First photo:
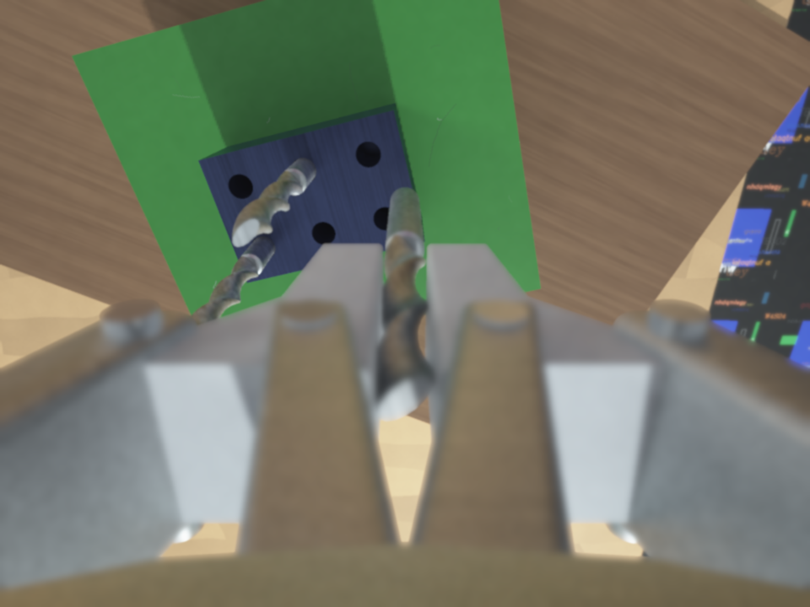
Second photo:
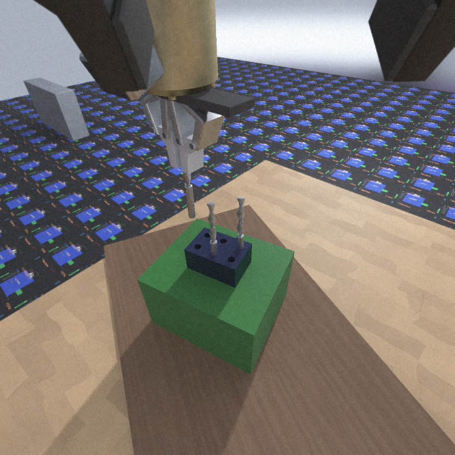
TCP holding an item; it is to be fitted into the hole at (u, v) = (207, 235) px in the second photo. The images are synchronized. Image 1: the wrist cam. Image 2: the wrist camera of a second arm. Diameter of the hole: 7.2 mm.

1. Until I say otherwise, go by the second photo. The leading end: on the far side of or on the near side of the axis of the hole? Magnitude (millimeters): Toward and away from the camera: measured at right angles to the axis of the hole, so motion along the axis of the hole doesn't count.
near side, 3.6 mm
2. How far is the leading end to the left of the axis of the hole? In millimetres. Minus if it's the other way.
13.3
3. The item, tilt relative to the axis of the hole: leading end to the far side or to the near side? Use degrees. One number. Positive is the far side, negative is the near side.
0
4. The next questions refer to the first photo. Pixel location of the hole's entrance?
[385, 218]
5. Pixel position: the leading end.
[404, 201]
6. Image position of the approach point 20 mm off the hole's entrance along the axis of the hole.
[382, 239]
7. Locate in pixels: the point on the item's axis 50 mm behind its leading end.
[404, 282]
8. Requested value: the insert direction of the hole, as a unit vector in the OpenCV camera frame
[0.00, -0.42, 0.91]
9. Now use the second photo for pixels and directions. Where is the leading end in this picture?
[192, 216]
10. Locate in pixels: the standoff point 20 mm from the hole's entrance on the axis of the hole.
[206, 220]
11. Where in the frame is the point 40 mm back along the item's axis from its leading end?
[187, 181]
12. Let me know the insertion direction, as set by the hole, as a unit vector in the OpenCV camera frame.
[0.02, 0.76, 0.65]
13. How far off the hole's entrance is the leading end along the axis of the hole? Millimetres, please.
29.4 mm
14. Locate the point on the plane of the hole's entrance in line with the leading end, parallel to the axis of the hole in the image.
[195, 238]
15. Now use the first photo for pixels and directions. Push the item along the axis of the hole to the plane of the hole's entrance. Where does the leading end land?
[404, 176]
